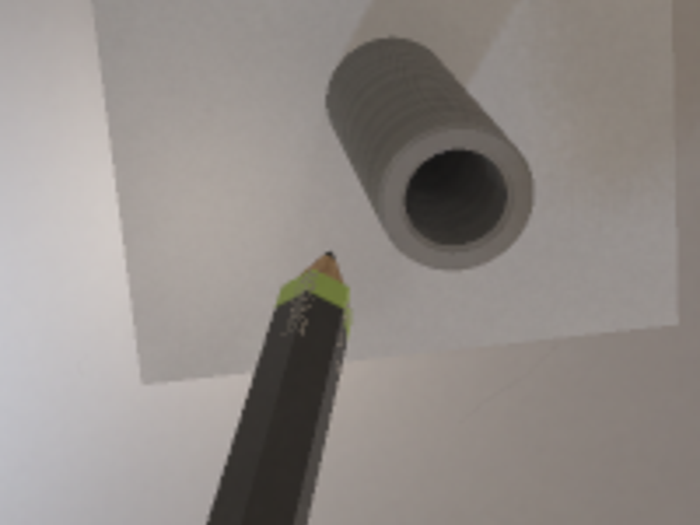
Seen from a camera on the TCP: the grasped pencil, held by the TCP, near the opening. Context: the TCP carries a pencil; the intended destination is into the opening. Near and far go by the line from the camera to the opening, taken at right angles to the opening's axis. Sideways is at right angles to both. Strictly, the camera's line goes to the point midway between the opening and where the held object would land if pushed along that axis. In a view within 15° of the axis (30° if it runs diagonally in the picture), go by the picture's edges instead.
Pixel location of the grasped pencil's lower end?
(329, 254)
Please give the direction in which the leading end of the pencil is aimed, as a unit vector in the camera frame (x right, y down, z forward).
[0.26, -0.37, 0.89]
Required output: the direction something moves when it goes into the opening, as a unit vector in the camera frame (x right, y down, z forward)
[0.00, -0.28, 0.96]
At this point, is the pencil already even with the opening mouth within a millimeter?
yes
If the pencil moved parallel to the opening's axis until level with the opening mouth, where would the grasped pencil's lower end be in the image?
(329, 253)
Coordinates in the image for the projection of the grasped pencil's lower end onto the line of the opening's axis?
(457, 200)
